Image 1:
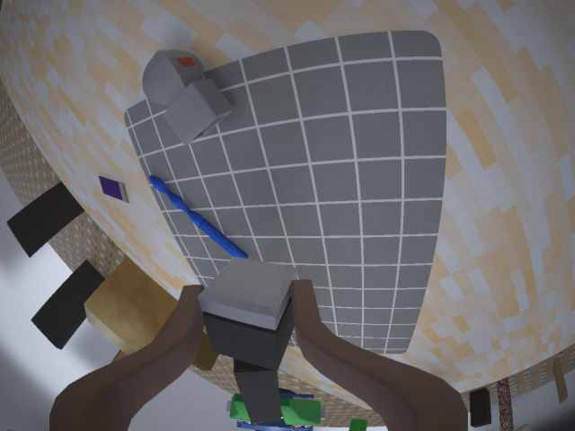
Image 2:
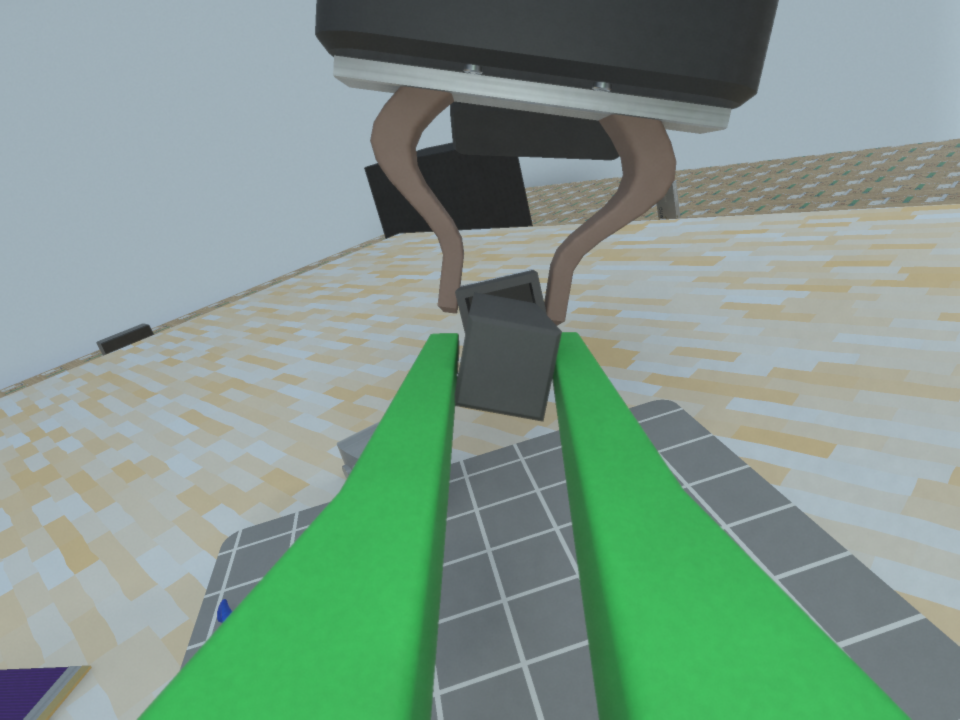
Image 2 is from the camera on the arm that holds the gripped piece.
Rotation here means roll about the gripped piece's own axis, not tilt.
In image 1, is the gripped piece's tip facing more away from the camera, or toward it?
toward

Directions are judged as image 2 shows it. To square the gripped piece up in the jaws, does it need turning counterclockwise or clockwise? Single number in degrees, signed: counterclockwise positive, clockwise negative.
11.1

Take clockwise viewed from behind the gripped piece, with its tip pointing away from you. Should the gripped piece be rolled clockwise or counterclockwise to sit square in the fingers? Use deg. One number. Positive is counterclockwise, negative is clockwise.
11.1

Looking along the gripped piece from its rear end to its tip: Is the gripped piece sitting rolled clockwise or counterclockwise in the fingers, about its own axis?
clockwise

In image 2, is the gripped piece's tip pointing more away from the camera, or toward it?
away
